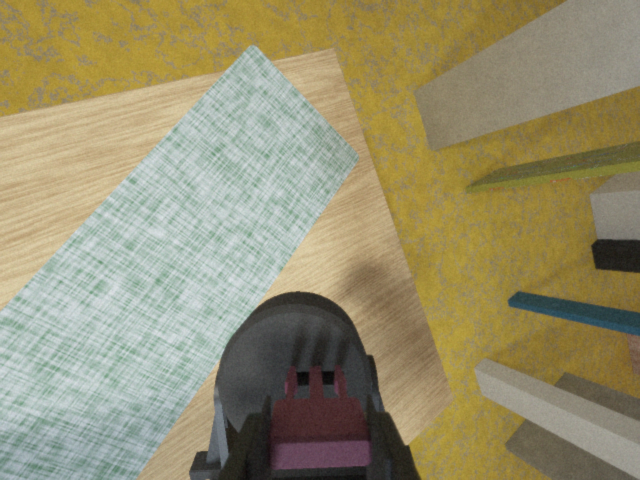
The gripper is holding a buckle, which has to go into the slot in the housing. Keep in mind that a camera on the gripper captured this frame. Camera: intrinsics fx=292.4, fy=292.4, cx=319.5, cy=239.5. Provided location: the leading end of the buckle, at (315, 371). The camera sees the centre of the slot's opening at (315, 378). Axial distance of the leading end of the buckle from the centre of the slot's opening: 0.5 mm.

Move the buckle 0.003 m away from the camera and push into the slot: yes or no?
No. Tilt the buckle's tail end 2 deg left, pivoting on its tip. Then make that move, and push it straight in.

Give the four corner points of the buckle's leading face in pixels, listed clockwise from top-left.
(289, 366), (339, 364), (340, 377), (289, 378)

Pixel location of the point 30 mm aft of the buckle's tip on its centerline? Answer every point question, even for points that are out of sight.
(318, 428)

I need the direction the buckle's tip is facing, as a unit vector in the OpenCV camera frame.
[-0.04, -0.02, 1.00]

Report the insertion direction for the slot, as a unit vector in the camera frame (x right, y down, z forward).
[-0.01, -0.02, 1.00]

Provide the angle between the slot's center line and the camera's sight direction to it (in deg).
26 deg

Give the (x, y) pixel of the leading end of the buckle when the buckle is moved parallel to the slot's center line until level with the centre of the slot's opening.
(315, 371)
